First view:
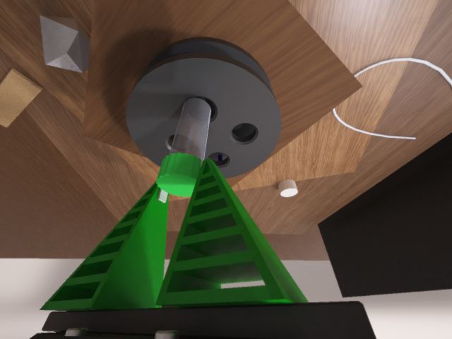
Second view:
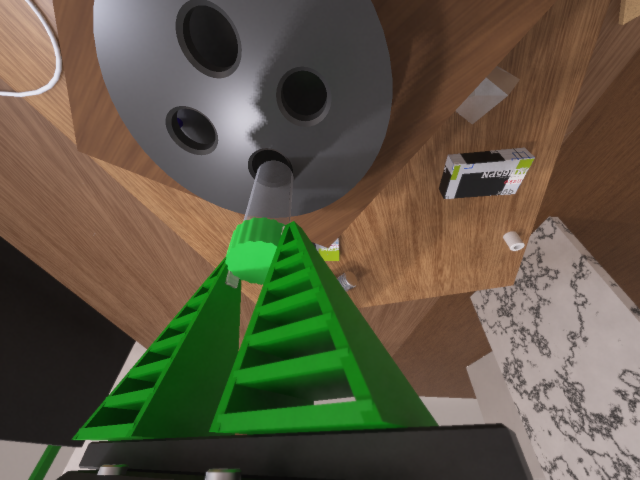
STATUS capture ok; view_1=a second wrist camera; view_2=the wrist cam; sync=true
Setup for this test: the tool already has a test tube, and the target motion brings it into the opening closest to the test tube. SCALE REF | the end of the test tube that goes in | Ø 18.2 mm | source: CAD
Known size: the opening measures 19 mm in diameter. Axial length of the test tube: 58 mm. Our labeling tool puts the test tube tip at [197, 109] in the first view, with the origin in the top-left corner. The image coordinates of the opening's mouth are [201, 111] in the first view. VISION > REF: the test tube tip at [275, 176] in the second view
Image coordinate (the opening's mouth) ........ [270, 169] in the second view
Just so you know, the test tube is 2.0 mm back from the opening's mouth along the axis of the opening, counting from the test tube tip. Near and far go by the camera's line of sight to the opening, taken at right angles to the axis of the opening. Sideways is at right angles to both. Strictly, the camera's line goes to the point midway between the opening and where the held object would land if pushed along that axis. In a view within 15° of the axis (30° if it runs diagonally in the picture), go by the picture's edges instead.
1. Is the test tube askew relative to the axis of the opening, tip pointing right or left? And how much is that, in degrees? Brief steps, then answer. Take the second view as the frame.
Tip at [275, 176]
50 mm back along its center line: [263, 247]
If it were straight, that would be at [256, 253]
The difference has a component of 5.1 px right
At about 2.78 px/mm, that's 5.1 / 2.78 = 1.8 mm
Its rear end leans asin(1.8 / 50) = 2° that way, so its tip points left
So: left, 2 deg

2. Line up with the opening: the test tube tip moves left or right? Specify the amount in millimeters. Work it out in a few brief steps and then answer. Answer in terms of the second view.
Tip at [275, 176], opening at [270, 169]
Gap along the axis ≈ 2.0 mm
Pushed straight in, it lands at [275, 174]
Its miss has a component of 6.6 px right
Scale that way ≈ 2.04 px/mm
Offset = 6.6 / 2.04 = 3.2 mm
So: left, 3.2 mm

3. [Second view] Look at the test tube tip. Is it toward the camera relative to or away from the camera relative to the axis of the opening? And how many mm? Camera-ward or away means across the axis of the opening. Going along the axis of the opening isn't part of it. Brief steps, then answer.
The second view: tip at [275, 176], opening at [270, 169]
The first view: tip at [197, 109], opening at [201, 111]
Let g be the gap along the axis, d the offset away from the second view's camera, and s the offset to the right in the second view
s ≈ 3.2 mm
In the second view it looks 2.7 mm out along the axis: 0.56 g + 0.83 d - 0.02 s = 2.7
In the first view it looks -1.1 mm out along the axis: 0.57 g - 0.8 d - 0.2 s = -1.1
Solving: g = 2.0 mm, d = 2.0 mm
So: away, 2.0 mm

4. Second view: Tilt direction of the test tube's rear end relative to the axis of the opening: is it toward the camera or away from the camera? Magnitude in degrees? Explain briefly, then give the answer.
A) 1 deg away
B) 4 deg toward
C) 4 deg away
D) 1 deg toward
If it were straight, the test tube would be seen about 35° from end-on
It's seen about 31° from end-on
Its rear end leans 35 - 31 = 4° toward the camera, so its tip points away from the camera
So: B
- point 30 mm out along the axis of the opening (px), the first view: [198, 141]
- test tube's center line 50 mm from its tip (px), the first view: [183, 171]
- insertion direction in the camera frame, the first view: [-0.02, -0.79, 0.61]
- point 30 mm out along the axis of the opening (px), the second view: [259, 208]
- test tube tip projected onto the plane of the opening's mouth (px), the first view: [197, 107]

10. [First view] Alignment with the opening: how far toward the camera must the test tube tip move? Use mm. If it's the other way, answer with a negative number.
-2.6
